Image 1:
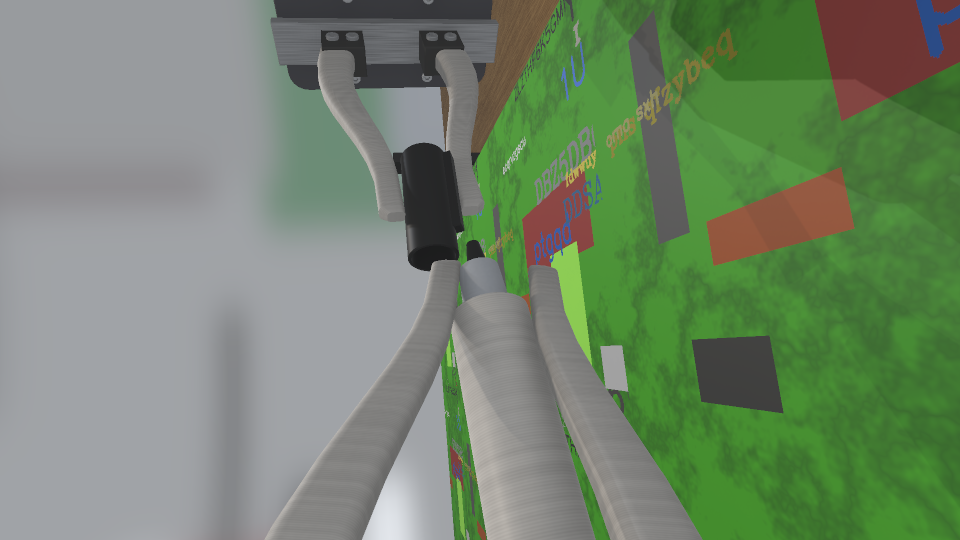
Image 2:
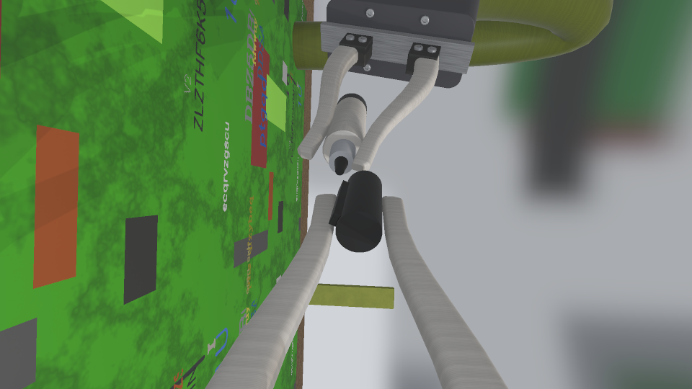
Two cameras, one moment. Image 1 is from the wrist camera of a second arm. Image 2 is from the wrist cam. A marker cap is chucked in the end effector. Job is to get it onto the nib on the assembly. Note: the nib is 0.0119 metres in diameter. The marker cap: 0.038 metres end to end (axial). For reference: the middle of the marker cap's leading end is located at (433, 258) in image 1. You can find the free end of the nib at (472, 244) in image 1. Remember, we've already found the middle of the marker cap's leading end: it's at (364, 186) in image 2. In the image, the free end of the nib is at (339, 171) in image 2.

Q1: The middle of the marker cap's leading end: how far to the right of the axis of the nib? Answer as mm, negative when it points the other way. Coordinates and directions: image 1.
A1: -11
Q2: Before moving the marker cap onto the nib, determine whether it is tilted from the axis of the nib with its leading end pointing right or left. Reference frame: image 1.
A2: Left
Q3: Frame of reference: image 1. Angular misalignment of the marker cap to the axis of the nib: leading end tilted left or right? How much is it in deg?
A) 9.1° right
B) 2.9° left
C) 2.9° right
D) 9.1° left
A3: B
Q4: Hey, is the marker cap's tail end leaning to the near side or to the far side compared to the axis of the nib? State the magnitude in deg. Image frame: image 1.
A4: 4.5° to the near side
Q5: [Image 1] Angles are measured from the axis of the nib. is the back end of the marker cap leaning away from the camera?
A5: no
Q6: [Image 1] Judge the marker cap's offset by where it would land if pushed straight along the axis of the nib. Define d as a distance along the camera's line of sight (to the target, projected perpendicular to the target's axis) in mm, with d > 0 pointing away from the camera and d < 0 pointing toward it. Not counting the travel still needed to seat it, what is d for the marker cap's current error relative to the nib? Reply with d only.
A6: 4
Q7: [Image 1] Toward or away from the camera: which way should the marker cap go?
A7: Toward the camera
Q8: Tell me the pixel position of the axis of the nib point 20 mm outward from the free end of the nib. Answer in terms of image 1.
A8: (460, 192)
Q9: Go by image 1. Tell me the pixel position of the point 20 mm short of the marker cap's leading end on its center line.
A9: (427, 202)
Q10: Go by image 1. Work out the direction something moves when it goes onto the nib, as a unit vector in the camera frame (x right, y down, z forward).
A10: [0.18, 0.79, -0.58]
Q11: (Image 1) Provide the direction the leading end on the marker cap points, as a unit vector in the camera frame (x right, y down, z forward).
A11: [0.14, 0.85, -0.52]
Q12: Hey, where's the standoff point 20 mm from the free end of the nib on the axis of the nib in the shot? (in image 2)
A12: (335, 194)
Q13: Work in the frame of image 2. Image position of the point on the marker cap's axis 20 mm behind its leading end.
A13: (361, 207)
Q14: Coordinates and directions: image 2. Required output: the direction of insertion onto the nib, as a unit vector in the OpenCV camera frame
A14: [0.06, -0.47, 0.88]
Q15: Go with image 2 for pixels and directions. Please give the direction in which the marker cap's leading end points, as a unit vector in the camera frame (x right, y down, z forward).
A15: [0.09, -0.39, 0.92]
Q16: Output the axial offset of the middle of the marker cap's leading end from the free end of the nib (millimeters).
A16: 1
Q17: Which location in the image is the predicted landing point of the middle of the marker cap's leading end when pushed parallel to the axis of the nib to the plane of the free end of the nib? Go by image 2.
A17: (364, 186)
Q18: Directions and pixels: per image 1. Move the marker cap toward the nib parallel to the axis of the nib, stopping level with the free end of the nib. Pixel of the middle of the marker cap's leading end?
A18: (434, 260)
